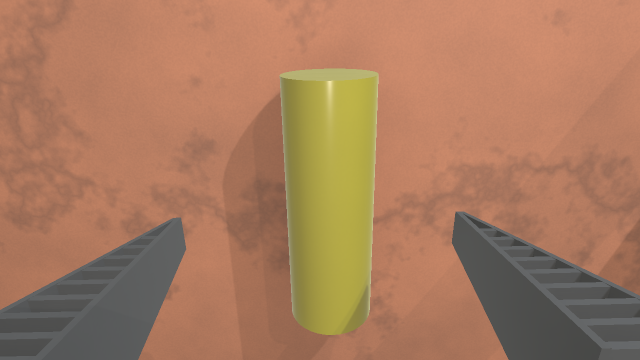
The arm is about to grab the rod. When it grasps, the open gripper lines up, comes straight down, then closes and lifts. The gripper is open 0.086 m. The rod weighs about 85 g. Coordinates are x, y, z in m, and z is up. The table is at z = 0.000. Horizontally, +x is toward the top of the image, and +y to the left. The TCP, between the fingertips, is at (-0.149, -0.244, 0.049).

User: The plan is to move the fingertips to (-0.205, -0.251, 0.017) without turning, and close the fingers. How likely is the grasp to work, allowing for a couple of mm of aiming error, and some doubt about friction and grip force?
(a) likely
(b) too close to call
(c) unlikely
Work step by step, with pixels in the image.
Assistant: Open fingertips: (237, 307) and (430, 303)
Their height above the table: 0.017 m
Way in: clear.
The fingers overlap it by 0.017 m from their tips.
Width at the pads: 0.034 m
Once gripped, the pads press on it about 5° from head-on.
Weight: about 85 g
Center of mass: (329, 204), 0.049 m horizontally from the middle of where it's gripped
The pads can hold that.
Answer: a

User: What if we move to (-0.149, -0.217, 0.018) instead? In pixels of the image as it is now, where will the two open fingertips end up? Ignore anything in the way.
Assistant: (137, 194) and (358, 189)
